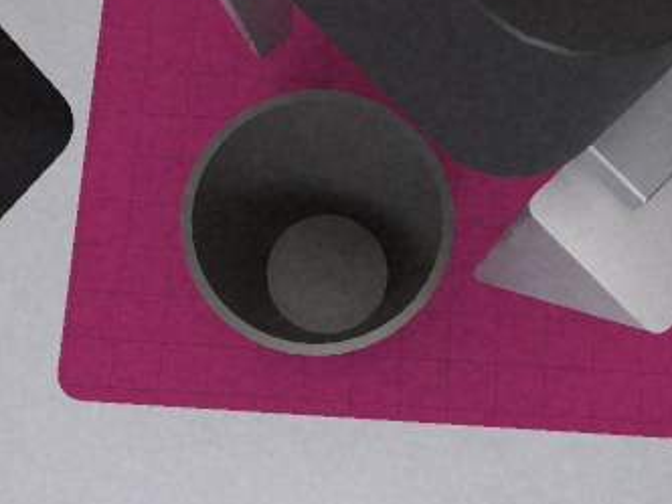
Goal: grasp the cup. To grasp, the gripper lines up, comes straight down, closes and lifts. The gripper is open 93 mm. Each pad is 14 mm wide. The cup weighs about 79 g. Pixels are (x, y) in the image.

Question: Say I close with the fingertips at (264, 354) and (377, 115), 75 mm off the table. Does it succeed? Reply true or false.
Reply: true
